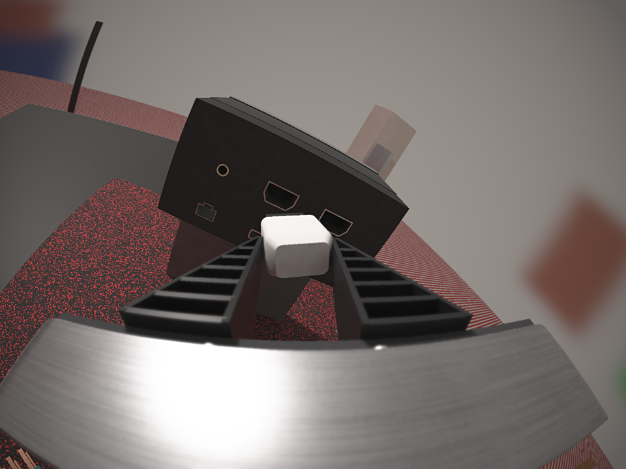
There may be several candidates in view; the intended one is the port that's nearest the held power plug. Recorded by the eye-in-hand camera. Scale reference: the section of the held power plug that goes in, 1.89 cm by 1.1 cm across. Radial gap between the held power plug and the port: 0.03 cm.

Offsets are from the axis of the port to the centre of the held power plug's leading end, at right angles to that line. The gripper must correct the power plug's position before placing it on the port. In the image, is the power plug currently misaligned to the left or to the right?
To the right

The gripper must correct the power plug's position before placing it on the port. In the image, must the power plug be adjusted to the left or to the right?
To the left

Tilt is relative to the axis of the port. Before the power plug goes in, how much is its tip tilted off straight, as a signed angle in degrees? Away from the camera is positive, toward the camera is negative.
+9°

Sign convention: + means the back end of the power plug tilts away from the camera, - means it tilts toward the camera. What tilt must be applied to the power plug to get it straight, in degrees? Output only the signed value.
+9

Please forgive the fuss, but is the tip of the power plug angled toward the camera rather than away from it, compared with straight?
No

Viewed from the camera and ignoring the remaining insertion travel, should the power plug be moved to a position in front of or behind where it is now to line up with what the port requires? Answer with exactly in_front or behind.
in_front

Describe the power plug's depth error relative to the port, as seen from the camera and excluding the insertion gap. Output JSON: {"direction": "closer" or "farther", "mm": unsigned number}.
{"direction": "farther", "mm": 1.8}

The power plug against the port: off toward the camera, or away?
away

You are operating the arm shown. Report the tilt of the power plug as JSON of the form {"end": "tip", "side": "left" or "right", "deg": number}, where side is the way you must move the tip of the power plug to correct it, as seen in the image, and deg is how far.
{"end": "tip", "side": "right", "deg": 10}

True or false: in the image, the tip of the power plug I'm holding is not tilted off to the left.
False

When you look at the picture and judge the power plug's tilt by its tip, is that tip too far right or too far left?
The tip is too far left.

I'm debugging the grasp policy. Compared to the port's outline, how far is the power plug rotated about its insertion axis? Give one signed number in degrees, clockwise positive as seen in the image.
-26°

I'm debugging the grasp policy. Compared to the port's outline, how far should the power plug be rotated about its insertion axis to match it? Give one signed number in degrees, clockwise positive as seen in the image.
26°
